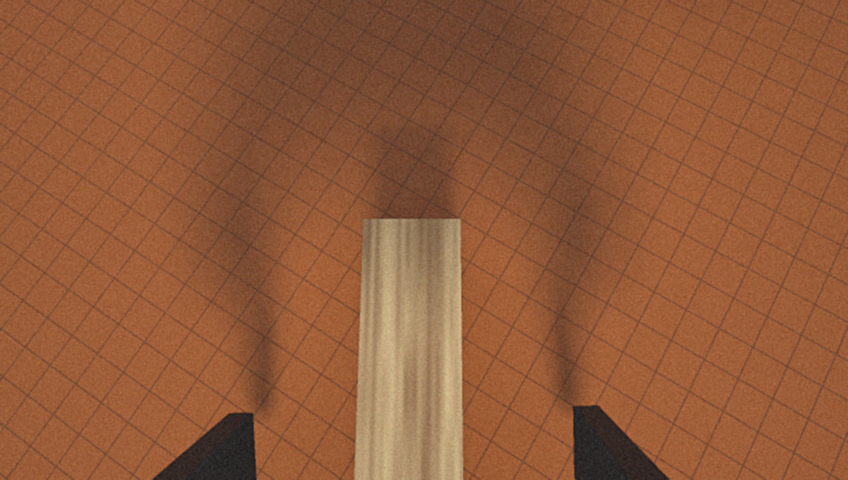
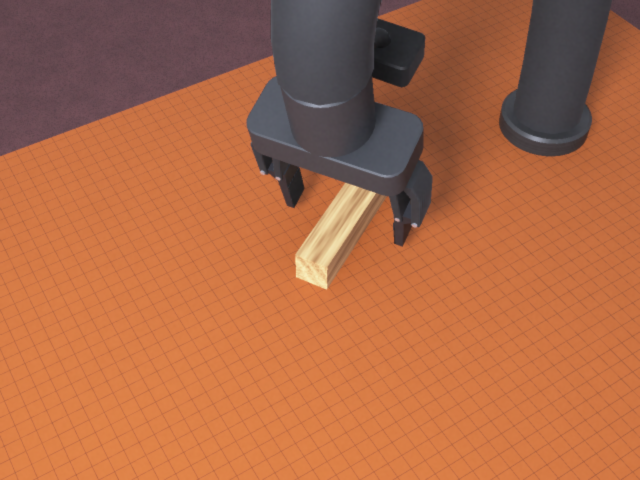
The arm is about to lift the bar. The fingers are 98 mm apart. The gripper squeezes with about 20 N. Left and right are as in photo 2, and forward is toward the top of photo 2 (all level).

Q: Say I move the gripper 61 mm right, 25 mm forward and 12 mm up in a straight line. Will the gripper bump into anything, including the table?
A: Yes
